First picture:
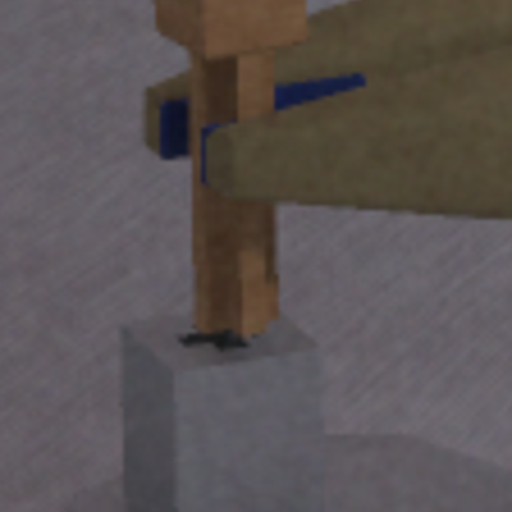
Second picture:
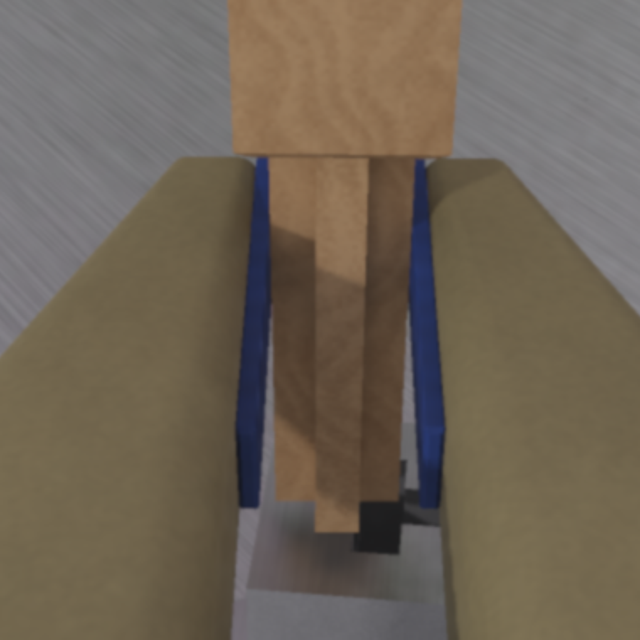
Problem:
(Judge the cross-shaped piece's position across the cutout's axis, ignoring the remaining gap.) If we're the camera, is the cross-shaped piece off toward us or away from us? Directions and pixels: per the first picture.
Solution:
toward us
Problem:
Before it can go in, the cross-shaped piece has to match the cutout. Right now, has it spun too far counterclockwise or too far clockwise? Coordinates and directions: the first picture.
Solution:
counterclockwise
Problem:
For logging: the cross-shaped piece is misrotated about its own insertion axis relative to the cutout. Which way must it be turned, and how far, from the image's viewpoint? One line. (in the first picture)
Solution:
clockwise 6 degrees
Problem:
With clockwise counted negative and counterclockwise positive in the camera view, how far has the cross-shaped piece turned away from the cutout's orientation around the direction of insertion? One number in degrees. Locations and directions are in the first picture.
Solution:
+6°
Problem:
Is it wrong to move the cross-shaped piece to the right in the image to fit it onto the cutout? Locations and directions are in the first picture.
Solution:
Yes
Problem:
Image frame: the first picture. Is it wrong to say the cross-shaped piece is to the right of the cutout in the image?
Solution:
No
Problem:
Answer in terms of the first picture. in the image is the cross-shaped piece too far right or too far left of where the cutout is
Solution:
too far right
